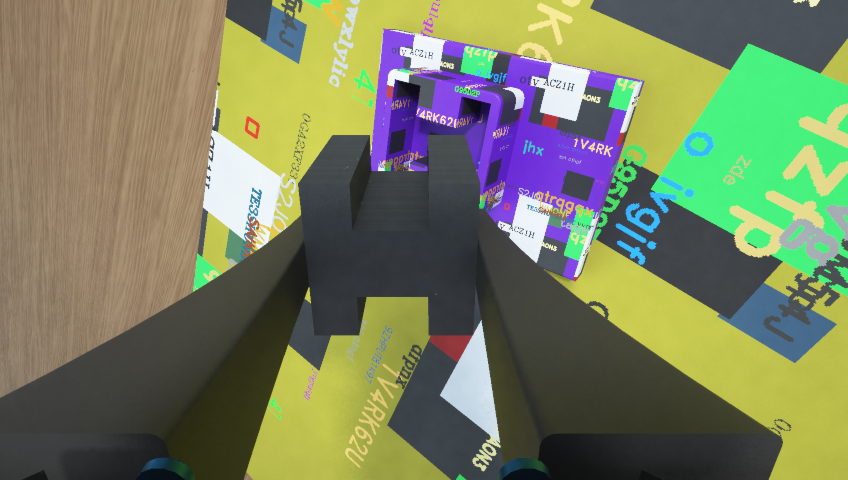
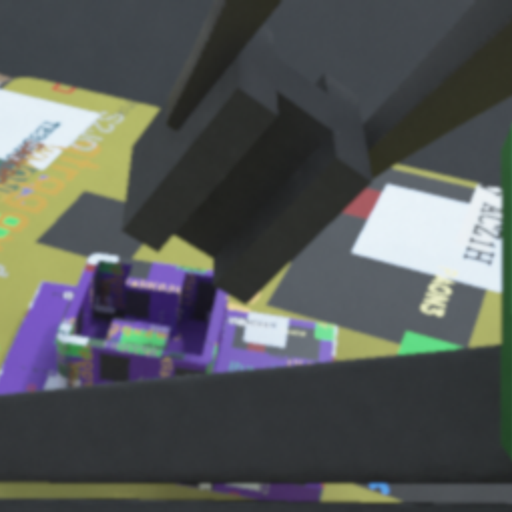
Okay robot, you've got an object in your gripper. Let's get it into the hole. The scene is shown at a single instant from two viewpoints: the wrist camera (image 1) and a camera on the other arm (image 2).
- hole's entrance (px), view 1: (432, 145)
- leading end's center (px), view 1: (400, 197)
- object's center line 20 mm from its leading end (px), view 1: (397, 222)
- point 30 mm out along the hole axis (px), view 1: (384, 160)
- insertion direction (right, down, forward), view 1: [0.53, -0.31, 0.79]
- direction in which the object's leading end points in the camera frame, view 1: [0.00, -0.42, 0.91]
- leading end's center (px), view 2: (187, 224)
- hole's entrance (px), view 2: (147, 305)
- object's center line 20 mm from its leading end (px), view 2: (235, 170)
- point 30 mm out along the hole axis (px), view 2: (153, 218)
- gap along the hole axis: 3.48 cm
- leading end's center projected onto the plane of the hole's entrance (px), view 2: (177, 326)
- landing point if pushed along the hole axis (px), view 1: (453, 174)

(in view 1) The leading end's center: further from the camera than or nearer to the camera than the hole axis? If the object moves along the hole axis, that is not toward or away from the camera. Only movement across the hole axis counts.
nearer

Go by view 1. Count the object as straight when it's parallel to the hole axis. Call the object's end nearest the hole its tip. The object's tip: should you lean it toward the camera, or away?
toward

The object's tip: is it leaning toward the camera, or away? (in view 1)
away

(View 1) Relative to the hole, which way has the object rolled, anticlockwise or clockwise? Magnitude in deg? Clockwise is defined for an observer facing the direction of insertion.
9° anticlockwise

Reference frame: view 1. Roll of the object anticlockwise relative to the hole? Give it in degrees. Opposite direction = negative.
9

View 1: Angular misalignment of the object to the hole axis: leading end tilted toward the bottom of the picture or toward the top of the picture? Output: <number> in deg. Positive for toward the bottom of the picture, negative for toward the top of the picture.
-16

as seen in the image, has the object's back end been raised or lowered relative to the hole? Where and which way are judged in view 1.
it's been lowered.

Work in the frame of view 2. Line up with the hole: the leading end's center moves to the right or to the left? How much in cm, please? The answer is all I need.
0.95 cm left

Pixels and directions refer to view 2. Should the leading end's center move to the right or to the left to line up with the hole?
left
